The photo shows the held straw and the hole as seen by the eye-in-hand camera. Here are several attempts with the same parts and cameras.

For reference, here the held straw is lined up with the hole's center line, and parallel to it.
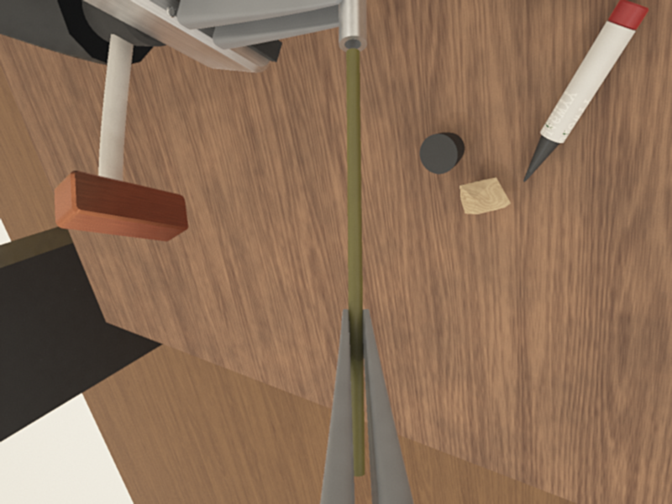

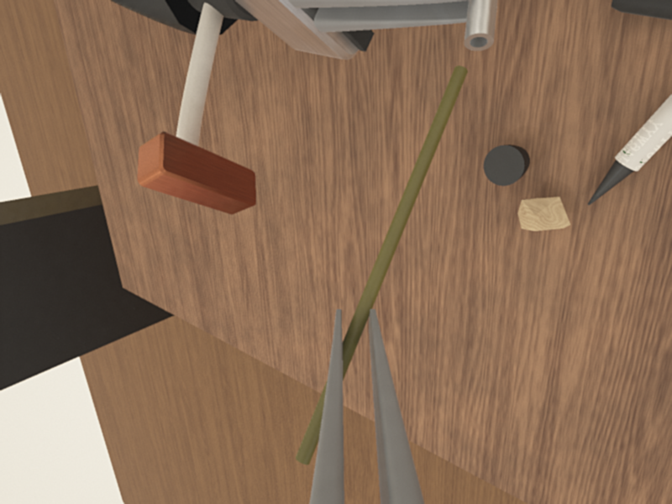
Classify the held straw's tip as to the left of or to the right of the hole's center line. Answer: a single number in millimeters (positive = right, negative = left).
-5.5

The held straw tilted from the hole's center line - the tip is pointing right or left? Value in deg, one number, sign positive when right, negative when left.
14

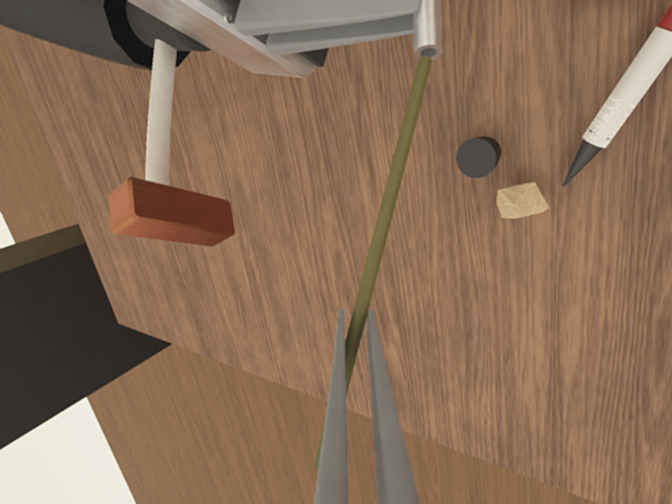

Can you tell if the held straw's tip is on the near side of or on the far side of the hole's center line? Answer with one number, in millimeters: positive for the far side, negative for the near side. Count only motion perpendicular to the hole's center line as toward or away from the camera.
-1.0

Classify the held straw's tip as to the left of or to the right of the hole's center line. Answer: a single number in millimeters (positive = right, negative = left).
-1.2

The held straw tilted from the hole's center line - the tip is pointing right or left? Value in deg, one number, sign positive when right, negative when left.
15

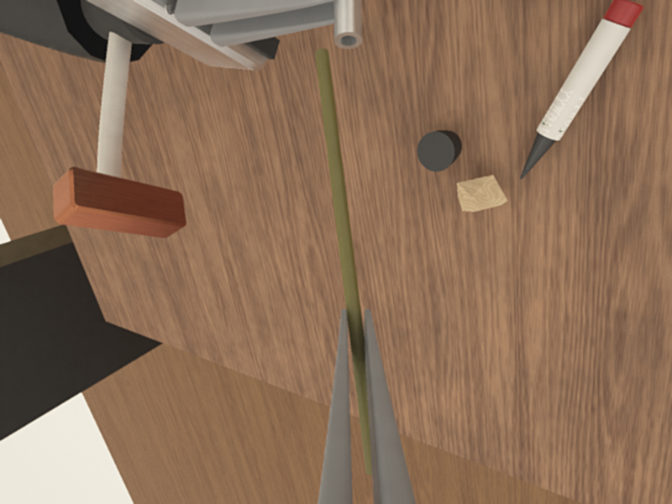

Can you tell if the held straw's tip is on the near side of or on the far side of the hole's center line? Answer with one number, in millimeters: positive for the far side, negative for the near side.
-2.3

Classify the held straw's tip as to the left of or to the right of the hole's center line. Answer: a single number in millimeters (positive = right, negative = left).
-10.3

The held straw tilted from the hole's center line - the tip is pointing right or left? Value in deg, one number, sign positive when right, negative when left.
-7

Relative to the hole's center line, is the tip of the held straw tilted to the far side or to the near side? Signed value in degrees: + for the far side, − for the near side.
-1

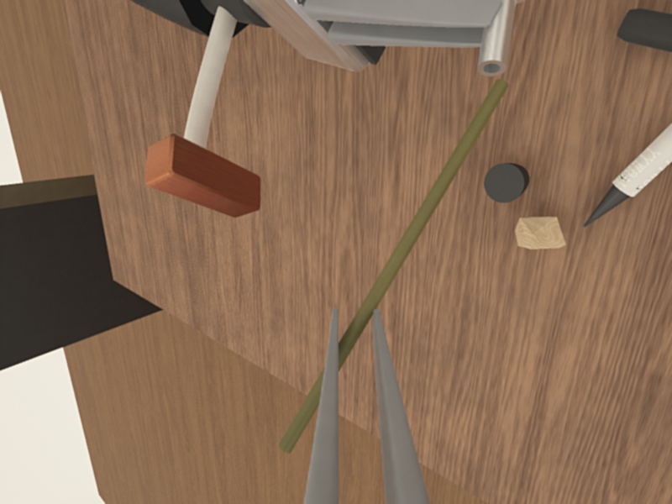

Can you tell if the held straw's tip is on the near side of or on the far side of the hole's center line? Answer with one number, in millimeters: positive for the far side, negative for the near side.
-7.2

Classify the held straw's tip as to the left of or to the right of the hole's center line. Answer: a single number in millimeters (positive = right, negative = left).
4.6

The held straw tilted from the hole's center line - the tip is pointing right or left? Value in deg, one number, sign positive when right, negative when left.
20

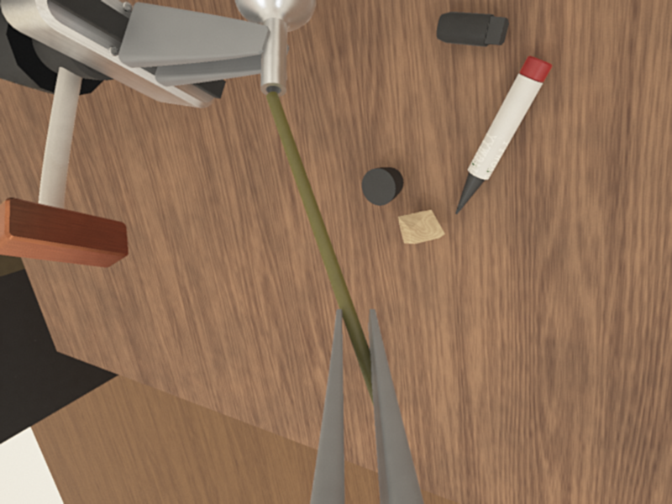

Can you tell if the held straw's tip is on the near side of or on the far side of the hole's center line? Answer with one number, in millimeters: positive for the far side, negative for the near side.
3.0

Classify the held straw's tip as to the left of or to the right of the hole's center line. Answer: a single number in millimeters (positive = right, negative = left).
-0.6

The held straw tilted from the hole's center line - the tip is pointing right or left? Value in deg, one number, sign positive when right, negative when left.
-17

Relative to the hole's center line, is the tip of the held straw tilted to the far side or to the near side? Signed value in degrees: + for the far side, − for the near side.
11

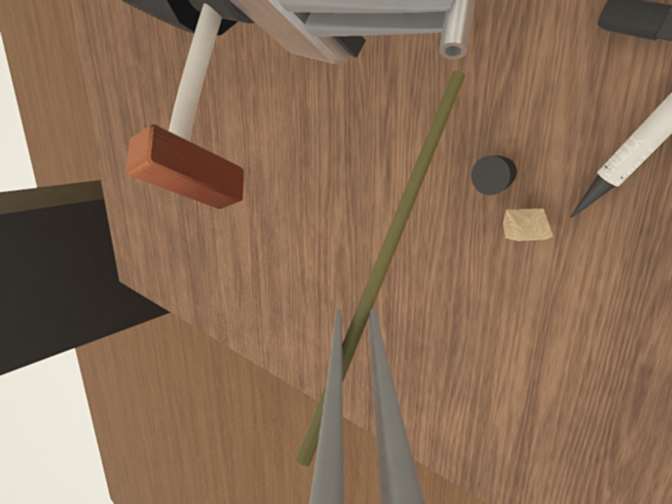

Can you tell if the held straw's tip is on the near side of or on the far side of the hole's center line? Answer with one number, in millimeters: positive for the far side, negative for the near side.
-2.6

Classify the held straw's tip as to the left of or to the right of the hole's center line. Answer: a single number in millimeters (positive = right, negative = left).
3.6

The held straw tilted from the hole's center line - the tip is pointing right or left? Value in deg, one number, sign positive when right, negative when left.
12

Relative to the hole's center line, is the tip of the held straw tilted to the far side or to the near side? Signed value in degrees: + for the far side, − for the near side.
3

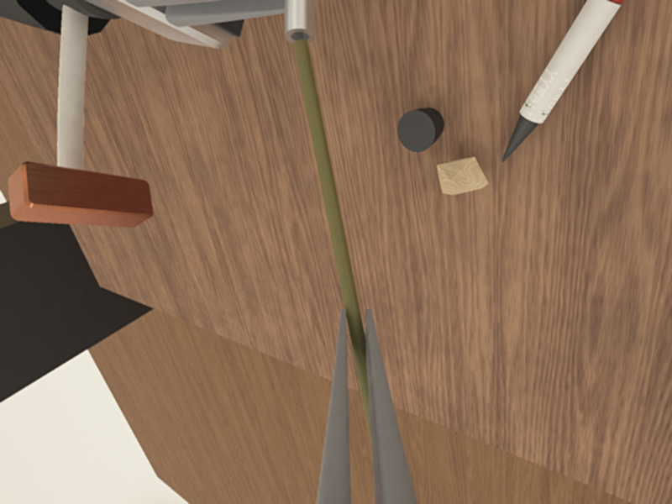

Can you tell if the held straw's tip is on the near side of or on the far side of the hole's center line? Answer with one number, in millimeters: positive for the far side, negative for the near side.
1.3

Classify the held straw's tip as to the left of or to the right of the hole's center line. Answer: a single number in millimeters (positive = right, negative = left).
0.2

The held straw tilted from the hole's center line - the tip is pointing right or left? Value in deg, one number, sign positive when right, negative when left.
-11

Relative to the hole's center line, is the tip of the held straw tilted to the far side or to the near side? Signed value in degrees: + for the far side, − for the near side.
1
